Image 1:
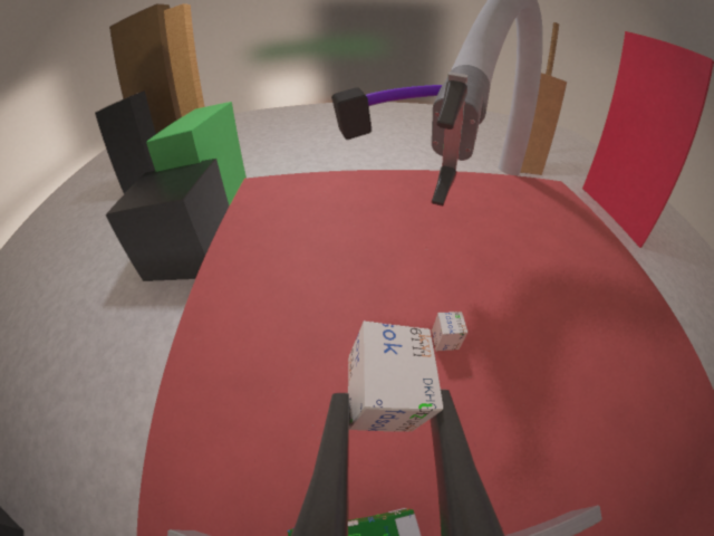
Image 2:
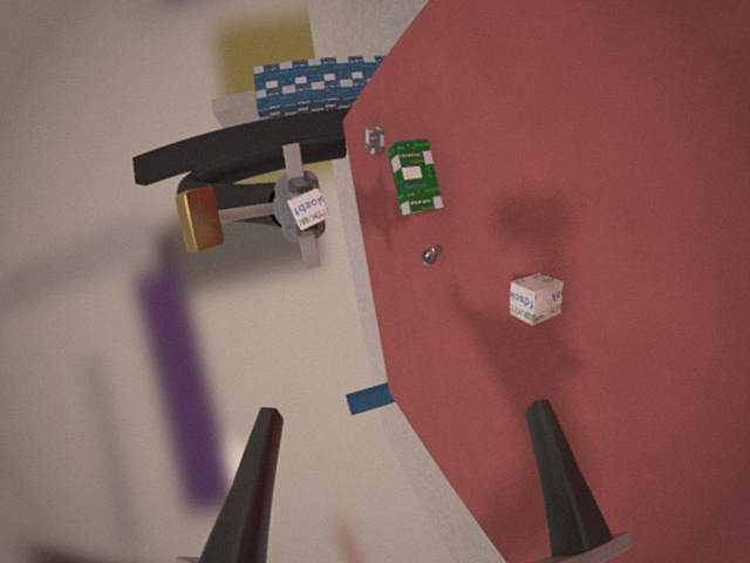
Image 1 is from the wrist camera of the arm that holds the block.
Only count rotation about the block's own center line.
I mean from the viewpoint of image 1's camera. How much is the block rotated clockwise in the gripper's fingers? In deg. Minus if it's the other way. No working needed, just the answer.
13.0
